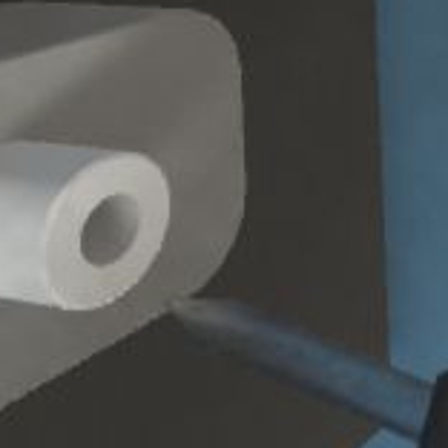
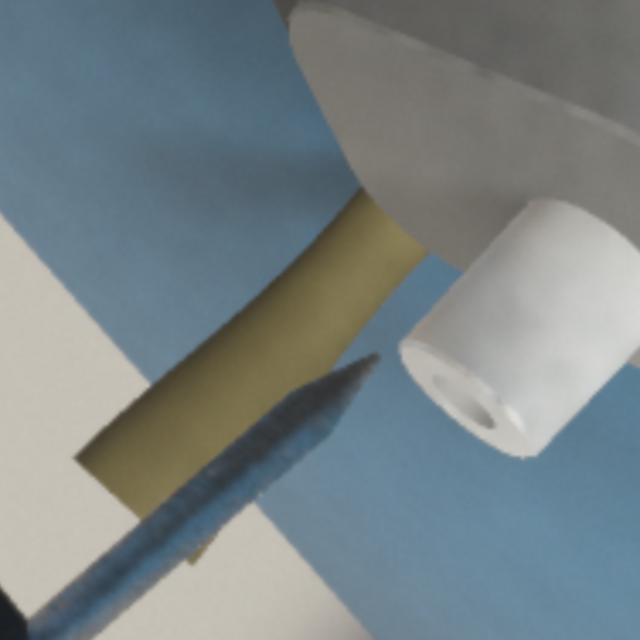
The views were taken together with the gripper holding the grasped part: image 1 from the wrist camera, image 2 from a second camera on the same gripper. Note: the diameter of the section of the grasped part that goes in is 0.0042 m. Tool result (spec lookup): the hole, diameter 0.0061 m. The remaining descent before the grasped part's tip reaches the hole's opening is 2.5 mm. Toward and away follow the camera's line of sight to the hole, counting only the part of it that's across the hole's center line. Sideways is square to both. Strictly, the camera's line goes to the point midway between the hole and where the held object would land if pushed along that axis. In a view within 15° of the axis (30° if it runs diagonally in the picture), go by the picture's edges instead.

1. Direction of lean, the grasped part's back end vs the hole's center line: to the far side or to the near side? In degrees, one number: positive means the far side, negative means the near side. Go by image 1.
+6.2
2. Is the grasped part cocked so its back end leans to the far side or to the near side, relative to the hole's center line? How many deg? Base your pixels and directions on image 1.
far side, 6.2°
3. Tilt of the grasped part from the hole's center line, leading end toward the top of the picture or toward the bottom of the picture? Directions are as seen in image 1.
up
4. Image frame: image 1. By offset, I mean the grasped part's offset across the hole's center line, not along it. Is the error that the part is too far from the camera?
Yes
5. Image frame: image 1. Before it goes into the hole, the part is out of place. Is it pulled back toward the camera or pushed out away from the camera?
Pushed out
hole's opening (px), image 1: (111, 229)
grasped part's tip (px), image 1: (167, 301)
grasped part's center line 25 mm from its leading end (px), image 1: (390, 398)
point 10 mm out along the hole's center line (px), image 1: (196, 241)
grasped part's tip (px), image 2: (377, 355)
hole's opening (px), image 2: (463, 402)
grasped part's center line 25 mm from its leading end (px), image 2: (115, 581)
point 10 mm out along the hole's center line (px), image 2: (369, 503)
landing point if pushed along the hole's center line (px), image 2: (402, 328)
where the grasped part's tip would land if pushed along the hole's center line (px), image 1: (146, 297)
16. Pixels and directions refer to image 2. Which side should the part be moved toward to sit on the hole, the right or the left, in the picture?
right
